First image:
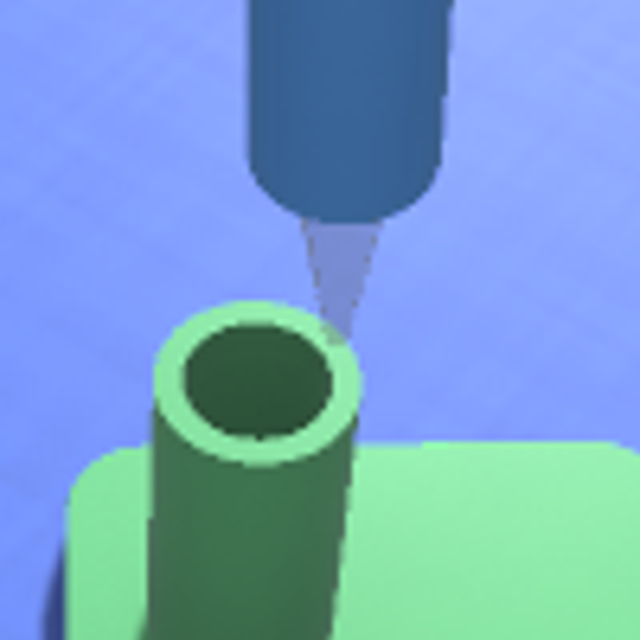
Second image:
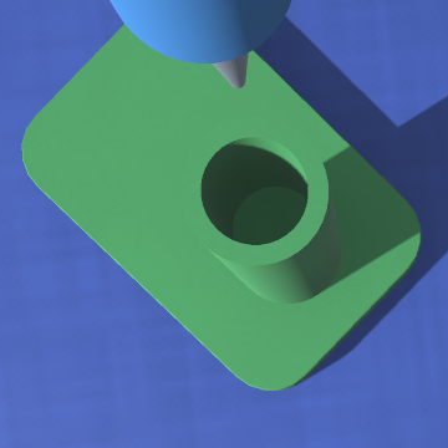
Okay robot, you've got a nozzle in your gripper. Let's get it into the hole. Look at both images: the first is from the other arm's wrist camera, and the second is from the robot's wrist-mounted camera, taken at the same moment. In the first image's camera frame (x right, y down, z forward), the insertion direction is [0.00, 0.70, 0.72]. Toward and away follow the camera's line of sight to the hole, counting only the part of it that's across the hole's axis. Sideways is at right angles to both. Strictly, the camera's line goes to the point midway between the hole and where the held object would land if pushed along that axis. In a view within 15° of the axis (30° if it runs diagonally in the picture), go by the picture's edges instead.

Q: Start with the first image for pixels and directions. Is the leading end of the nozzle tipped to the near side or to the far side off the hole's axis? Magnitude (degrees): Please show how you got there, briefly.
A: Leading end at (336, 339)
30 mm back along its center line: (344, 130)
If it were straight, that would be at (358, 125)
The difference has a component of 5.8 px to the near side
At about 7.93 px/mm, that's 5.8 / 7.93 = 0.7 mm
Its upper end leans asin(0.7 / 30) = 1° that way, so its leading end points to the far side
So: 1° to the far side
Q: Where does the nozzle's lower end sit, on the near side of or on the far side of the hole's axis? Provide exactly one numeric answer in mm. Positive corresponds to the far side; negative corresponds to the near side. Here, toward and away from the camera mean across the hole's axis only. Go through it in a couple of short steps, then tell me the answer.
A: The first image: leading end at (336, 339), hole at (257, 380)
The second image: leading end at (237, 80), hole at (254, 191)
Let g be the gap along the axis, d the offset away from the first image's camera, and s the offset to the right in the first image
s ≈ 7.6 mm
In the first image it looks 4.6 mm out along the axis: 0.63 g + 0.77 d - 0.02 s = 4.6
In the second image it looks 5.0 mm across the axis (right is positive): -0.98 d - 0.17 s = 5.0
Solving: g = 15.4 mm, d = -6.4 mm
So: -6.4
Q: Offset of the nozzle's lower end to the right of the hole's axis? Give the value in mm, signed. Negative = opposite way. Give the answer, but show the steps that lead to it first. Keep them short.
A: Leading end at (336, 339), hole at (257, 380)
Gap along the axis ≈ 15.3 mm
Pushed straight in, it lands at (326, 435)
Its miss has a component of 73.5 px right
Scale that way ≈ 9.73 px/mm
Offset = 73.5 / 9.73 = 7.6 mm
So: 7.6
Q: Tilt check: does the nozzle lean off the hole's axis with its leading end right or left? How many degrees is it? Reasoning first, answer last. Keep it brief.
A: Leading end at (336, 339)
30 mm back along its center line: (344, 130)
If it were straight, that would be at (358, 125)
The difference has a component of 12.7 px left
At about 11.07 px/mm, that's 12.7 / 11.07 = 1.1 mm
Its upper end leans asin(1.1 / 30) = 2° that way, so its leading end points right
So: 2° right
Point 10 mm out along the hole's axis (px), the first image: (262, 317)
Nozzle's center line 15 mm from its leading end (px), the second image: (219, 26)
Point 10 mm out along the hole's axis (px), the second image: (243, 171)
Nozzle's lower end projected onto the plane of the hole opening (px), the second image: (255, 122)
